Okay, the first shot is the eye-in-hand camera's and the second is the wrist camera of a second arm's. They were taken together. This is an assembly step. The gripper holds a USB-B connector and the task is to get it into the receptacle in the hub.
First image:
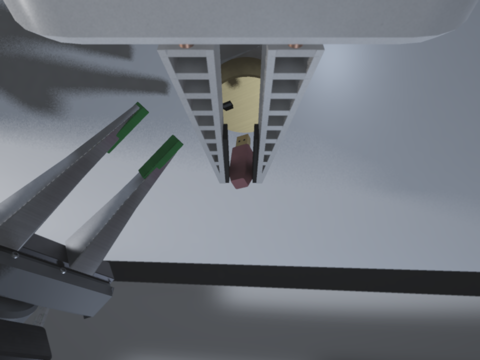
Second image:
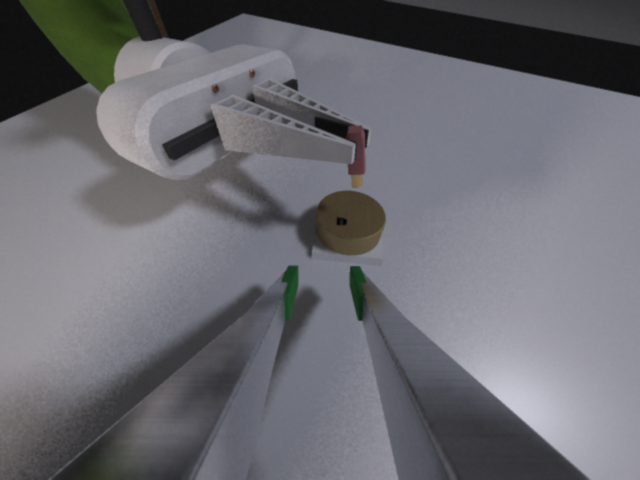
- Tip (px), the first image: (244, 139)
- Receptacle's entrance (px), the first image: (227, 106)
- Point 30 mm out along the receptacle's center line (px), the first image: (227, 137)
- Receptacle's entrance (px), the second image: (341, 221)
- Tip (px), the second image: (357, 184)
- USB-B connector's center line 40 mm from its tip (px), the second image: (355, 129)
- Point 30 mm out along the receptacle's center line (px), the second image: (346, 190)
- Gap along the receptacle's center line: 29.1 mm
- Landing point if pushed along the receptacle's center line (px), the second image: (351, 214)
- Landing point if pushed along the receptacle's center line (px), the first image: (243, 108)
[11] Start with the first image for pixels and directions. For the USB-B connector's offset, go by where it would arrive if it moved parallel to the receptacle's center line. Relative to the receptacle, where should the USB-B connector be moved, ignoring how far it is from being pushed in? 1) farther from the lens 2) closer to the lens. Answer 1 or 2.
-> 2
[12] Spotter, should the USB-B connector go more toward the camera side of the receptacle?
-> Yes
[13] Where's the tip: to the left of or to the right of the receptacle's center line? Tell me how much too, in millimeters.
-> Right, 11.4 mm
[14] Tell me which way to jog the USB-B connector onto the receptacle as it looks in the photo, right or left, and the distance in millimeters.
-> Left, 11.4 millimeters
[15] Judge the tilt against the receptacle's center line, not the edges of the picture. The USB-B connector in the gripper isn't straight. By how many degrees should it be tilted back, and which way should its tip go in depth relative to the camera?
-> 9°, tip toward the camera
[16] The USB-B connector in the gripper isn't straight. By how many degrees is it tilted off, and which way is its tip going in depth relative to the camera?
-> 9°, tip away from the camera
